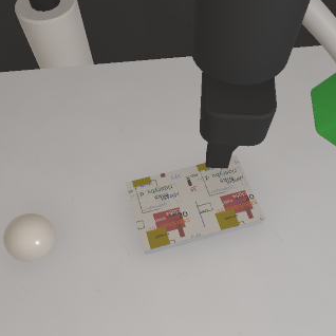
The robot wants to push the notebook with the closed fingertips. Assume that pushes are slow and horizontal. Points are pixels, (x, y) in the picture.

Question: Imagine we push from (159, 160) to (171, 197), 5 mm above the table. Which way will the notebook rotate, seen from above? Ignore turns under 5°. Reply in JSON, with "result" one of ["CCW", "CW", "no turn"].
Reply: {"result": "CCW"}
